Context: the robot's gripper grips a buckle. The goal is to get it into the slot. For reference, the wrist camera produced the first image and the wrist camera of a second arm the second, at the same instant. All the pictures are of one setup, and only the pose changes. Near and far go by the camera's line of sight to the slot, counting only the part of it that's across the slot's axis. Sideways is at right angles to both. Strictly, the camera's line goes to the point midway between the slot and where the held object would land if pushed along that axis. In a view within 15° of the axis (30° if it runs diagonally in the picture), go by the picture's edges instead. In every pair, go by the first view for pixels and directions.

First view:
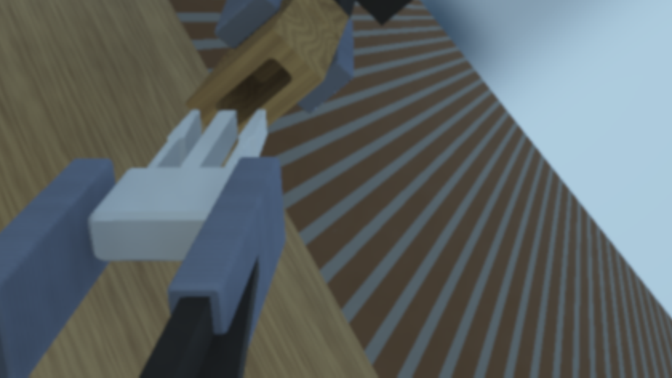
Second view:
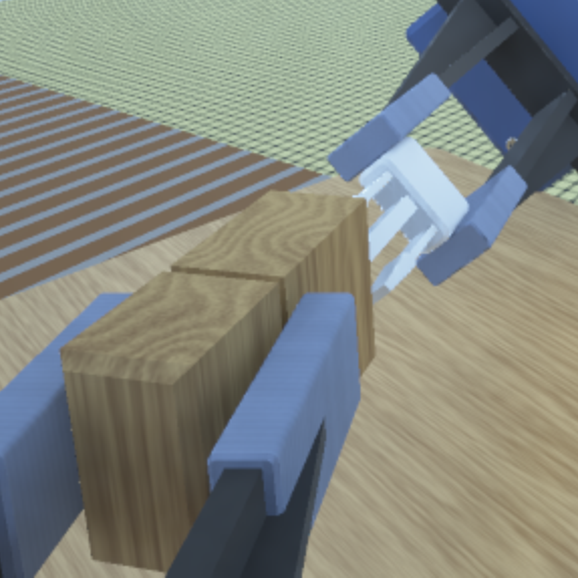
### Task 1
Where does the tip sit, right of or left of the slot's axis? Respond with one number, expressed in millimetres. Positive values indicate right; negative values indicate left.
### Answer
-3
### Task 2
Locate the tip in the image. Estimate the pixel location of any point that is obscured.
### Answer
x=229, y=122

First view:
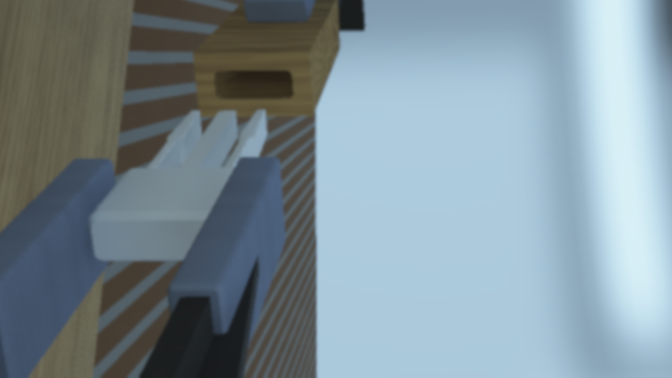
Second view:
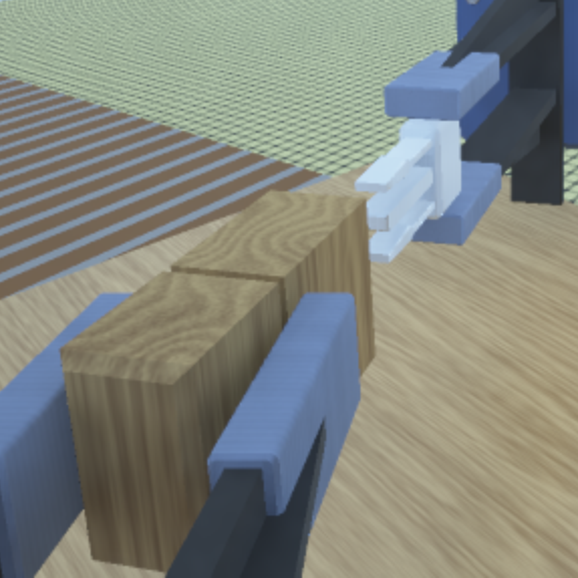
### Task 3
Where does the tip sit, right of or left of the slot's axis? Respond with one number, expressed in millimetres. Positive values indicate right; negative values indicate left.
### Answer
0
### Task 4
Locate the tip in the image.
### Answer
x=229, y=122

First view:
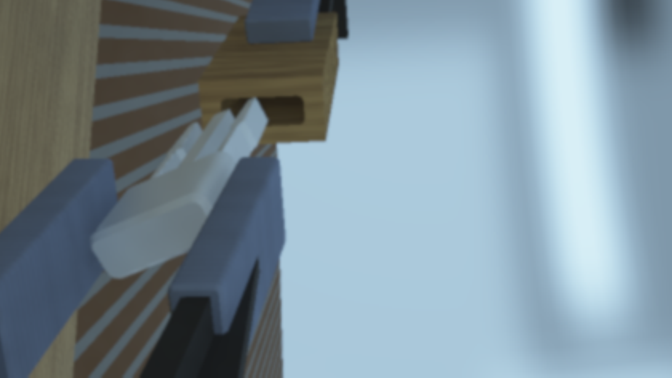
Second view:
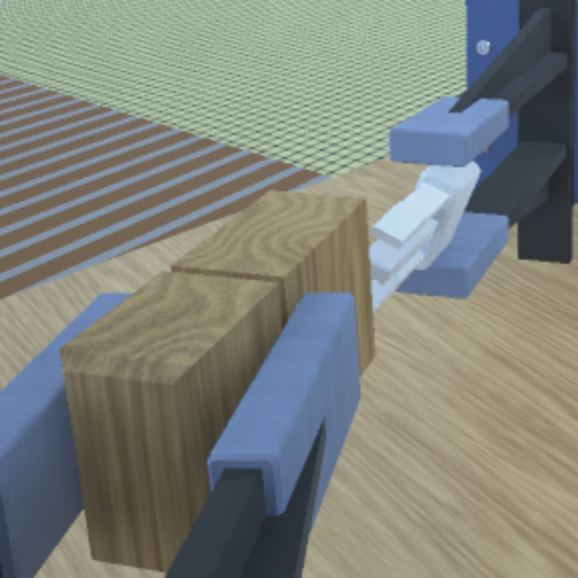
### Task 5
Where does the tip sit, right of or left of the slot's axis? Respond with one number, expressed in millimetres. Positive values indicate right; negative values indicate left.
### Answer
-6
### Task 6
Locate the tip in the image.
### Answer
x=229, y=122

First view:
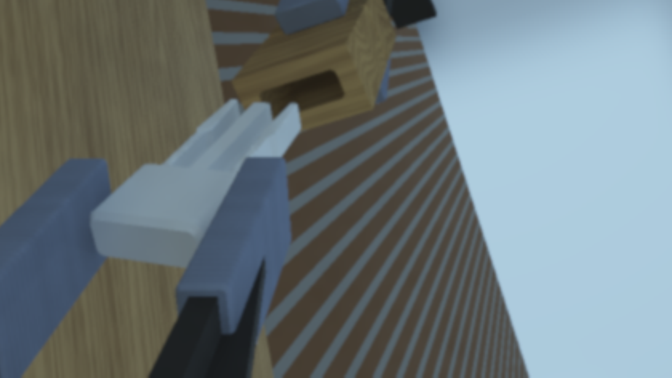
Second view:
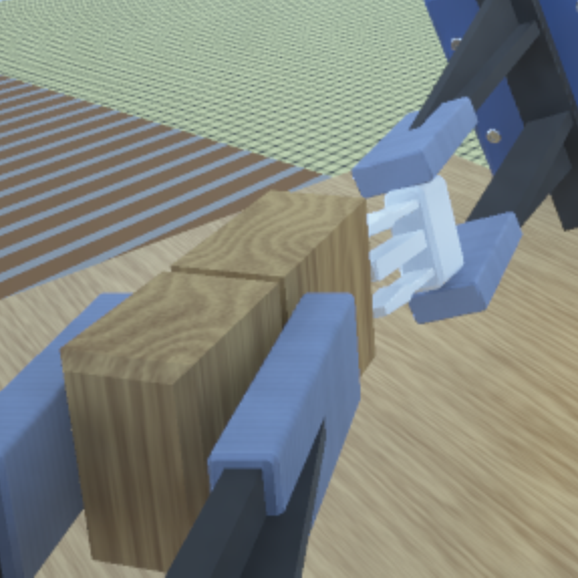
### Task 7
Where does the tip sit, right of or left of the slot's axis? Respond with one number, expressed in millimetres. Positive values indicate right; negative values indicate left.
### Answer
-5
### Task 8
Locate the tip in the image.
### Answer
x=265, y=114

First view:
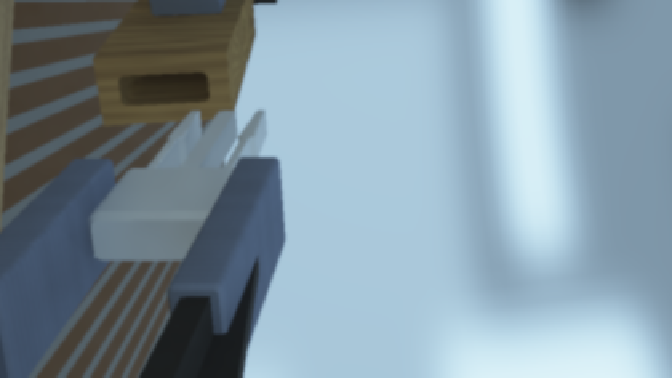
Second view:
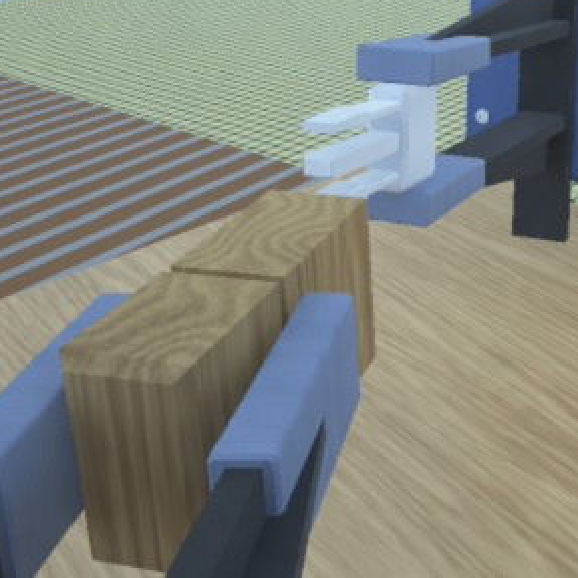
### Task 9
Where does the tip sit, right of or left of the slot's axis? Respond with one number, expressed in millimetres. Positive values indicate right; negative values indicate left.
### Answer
+16
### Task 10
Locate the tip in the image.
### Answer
x=229, y=122

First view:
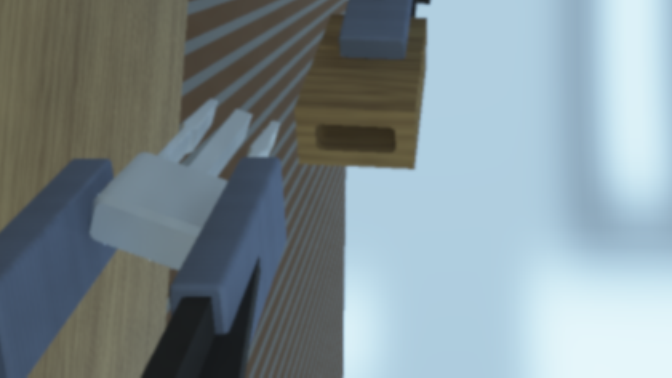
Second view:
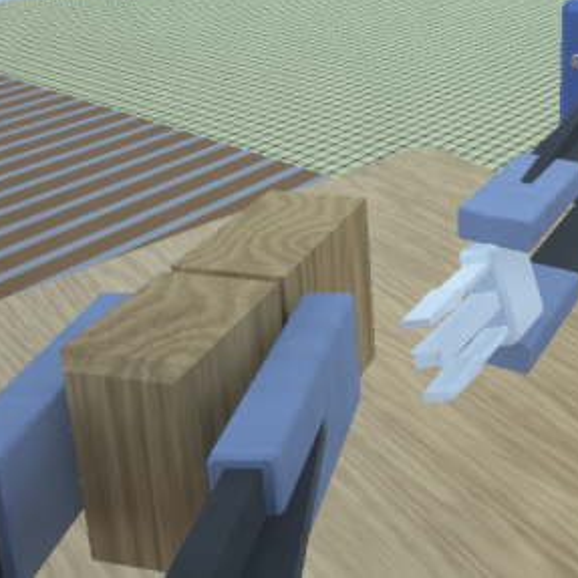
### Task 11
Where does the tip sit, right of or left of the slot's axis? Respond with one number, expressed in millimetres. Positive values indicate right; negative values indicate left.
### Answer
-25
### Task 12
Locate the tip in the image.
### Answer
x=241, y=122
